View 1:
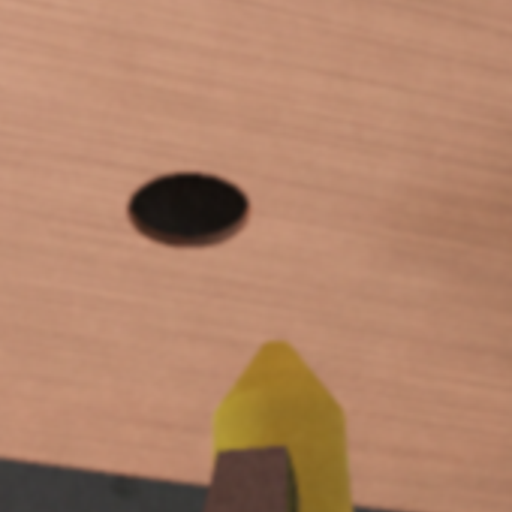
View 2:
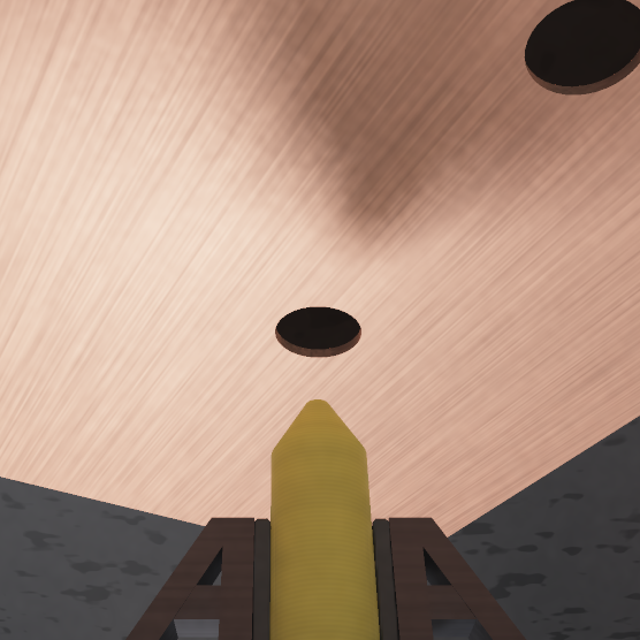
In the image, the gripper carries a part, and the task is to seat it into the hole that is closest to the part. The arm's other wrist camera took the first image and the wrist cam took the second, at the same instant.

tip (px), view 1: (276, 348)
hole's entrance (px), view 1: (189, 211)
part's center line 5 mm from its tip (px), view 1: (278, 397)
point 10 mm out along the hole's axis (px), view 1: (188, 292)
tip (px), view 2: (317, 405)
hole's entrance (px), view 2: (318, 332)
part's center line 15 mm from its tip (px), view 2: (320, 518)
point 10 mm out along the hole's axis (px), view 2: (318, 390)
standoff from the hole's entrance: 17.4 mm
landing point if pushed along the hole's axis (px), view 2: (316, 298)
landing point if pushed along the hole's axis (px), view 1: (269, 199)
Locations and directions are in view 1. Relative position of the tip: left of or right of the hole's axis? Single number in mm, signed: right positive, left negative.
8.3
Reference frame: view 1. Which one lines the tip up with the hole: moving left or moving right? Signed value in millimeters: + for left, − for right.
8.3
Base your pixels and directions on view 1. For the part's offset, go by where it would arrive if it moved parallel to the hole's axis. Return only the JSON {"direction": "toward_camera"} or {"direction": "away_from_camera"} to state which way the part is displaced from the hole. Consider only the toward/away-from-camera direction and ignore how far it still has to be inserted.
{"direction": "toward_camera"}
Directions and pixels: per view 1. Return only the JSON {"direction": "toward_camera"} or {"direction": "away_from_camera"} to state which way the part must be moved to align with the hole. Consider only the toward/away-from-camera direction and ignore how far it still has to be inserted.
{"direction": "away_from_camera"}
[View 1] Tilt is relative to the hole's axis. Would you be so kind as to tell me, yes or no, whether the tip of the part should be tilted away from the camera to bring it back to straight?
Yes
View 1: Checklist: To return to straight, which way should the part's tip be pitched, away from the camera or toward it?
The tip should be pitched 1.6° away from the camera.
